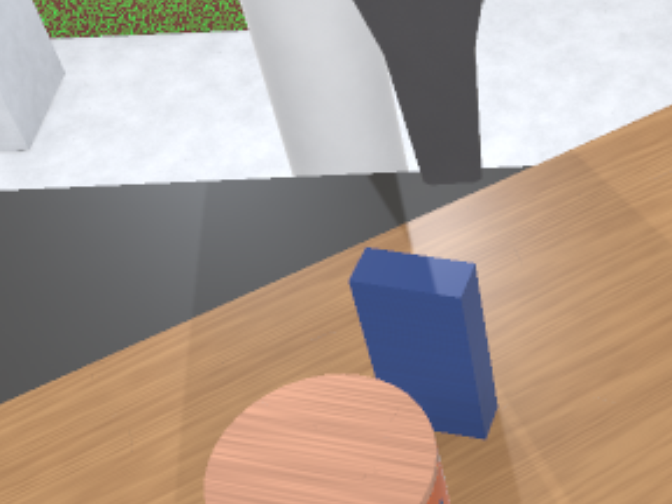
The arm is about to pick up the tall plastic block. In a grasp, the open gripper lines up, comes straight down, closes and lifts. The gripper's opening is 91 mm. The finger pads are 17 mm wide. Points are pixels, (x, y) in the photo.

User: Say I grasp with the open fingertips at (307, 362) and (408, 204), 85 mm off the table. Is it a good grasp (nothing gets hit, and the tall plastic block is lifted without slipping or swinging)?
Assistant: Yes
